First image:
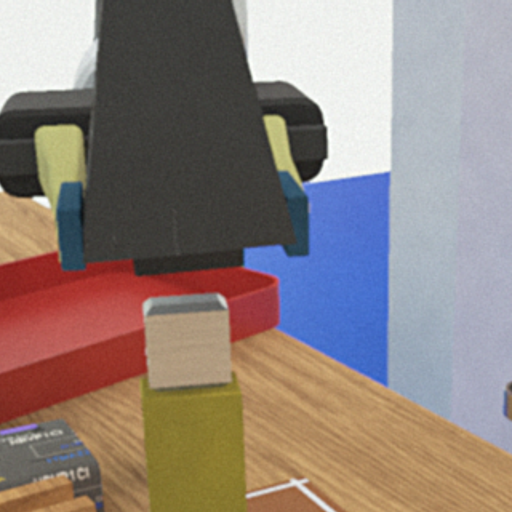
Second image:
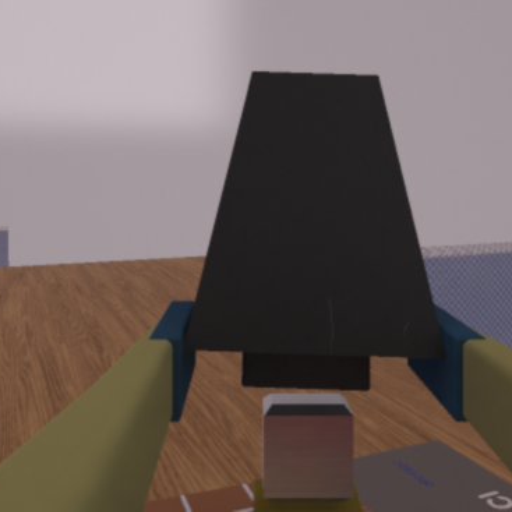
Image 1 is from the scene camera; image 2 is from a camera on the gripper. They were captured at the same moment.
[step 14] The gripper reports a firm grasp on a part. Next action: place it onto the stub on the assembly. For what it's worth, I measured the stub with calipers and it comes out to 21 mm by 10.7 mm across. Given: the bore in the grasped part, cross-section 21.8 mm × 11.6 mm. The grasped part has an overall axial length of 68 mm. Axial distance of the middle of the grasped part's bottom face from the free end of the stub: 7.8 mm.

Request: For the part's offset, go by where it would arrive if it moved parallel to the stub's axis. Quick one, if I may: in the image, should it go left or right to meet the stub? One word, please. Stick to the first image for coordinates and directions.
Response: left
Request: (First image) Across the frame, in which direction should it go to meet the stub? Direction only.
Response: left
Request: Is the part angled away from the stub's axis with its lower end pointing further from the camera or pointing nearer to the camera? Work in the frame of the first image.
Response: further
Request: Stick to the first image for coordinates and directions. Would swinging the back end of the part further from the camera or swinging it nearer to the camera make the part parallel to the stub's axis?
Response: further
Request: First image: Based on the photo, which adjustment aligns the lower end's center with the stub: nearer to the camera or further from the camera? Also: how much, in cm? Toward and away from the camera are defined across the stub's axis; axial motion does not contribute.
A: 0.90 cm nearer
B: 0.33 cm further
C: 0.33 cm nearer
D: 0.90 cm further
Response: A
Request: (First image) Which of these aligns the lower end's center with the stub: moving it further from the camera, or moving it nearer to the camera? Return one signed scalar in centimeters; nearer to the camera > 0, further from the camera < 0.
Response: +0.90
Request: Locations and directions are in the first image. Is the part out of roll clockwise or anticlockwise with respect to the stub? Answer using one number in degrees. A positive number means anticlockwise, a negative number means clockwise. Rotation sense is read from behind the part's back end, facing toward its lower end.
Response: 0
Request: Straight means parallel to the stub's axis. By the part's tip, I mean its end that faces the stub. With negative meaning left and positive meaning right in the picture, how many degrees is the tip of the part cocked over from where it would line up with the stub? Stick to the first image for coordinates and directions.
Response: 2°
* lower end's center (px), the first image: [187, 259]
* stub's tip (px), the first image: [184, 299]
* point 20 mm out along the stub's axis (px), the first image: [180, 221]
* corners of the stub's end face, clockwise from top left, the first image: [150, 297], [216, 293], [219, 300], [151, 305]
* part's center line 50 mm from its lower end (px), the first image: [170, 62]
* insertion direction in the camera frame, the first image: [0.02, 0.93, 0.37]
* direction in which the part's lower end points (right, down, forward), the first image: [0.04, 0.88, 0.46]
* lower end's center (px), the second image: [302, 379]
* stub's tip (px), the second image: [306, 398]
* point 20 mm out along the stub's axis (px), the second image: [306, 316]
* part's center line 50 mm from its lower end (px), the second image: [307, 161]
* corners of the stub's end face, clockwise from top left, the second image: [270, 393], [339, 393], [343, 403], [272, 403]
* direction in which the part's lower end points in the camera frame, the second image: [-0.03, 1.00, -0.09]
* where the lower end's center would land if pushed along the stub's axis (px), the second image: [302, 413]
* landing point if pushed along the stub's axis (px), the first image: [189, 288]
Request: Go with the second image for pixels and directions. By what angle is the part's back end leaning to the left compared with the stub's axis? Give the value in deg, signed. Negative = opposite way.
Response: -1
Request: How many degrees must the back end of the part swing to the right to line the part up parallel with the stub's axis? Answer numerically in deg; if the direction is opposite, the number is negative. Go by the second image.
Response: -1
